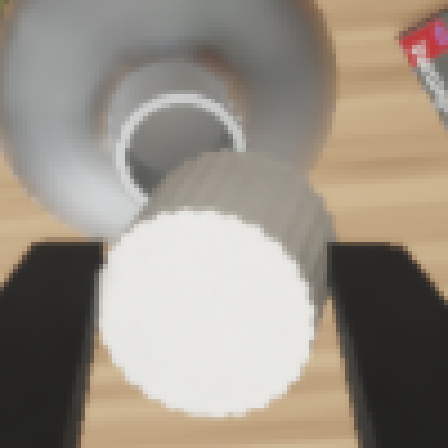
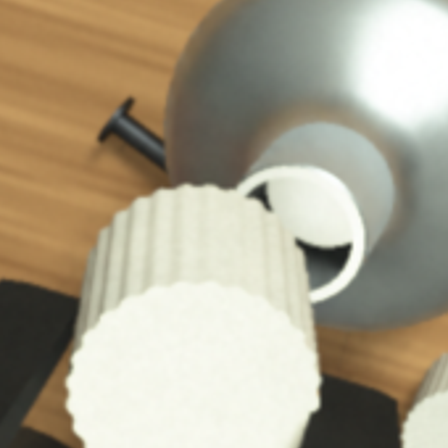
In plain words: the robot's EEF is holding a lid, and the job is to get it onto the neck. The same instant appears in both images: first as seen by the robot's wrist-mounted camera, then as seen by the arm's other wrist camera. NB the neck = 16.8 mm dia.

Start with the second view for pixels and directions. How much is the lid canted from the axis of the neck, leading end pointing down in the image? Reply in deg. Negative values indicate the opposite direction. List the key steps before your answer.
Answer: Leading end at (197, 286)
20 mm back along its center line: (195, 388)
If it were straight, that would be at (129, 370)
The difference has a component of 20.2 px down in the image
At about 10.74 px/mm, that's 20.2 / 10.74 = 1.9 mm
Its tail end leans asin(1.9 / 20) = 5° that way, so its leading end points up in the image
Answer: -5
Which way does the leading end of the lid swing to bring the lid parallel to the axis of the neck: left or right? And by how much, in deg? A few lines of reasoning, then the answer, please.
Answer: Leading end at (197, 286)
20 mm back along its center line: (195, 388)
If it were straight, that would be at (129, 370)
The difference has a component of 61.5 px right
At about 11.39 px/mm, that's 61.5 / 11.39 = 5.4 mm
Its tail end leans asin(5.4 / 20) = 16° that way, so its leading end points left
Answer: Right, 16°
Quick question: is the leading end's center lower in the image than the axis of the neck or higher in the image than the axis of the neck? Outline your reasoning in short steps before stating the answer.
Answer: Leading end at (197, 286), neck at (292, 235)
Gap along the axis ≈ 25.2 mm
Pushed straight on, it lands at (263, 204)
Its miss has a component of 30.6 px up in the image
Scale that way ≈ 8.55 px/mm
Offset = 30.6 / 8.55 = 3.6 mm
Answer: Higher
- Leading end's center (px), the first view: (239, 242)
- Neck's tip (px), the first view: (180, 155)
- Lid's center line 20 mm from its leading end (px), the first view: (203, 311)
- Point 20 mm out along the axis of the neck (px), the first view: (195, 207)
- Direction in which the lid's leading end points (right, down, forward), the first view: [0.34, -0.22, 0.91]
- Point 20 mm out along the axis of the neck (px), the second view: (245, 301)
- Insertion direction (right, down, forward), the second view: [0.10, -0.32, 0.94]
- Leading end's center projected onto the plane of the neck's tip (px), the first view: (214, 173)
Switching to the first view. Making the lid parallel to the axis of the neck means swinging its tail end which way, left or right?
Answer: Right
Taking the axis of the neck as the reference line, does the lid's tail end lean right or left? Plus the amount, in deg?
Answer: Left, 16°
